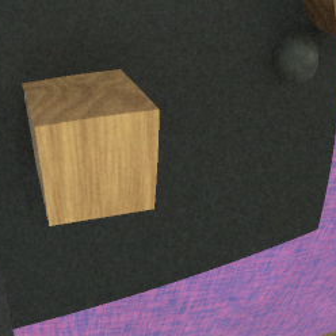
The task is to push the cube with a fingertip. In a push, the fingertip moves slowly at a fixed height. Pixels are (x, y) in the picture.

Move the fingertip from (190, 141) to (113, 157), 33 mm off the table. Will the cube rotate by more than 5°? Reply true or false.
true
